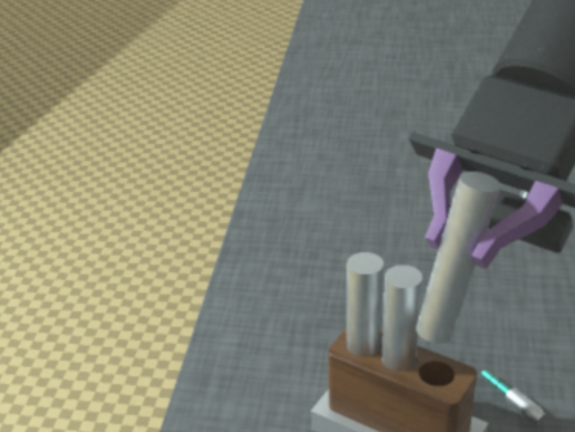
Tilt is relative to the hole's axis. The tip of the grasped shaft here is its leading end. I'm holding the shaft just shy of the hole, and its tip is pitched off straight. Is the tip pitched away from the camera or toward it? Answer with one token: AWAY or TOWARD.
TOWARD

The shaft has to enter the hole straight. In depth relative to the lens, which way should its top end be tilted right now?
Toward the lens

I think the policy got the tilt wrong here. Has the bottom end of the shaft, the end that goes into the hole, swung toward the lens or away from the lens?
toward

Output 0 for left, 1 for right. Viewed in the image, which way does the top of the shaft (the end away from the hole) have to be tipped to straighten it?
0

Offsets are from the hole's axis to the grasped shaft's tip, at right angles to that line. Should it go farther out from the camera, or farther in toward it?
Farther out from the camera, 9.6 mm.

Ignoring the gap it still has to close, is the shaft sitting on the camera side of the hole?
Yes

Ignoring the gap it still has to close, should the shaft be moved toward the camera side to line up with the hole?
No

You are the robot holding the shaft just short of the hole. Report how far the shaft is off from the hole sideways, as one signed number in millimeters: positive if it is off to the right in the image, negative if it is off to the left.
-3.7 mm

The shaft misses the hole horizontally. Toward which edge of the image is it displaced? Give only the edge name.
left
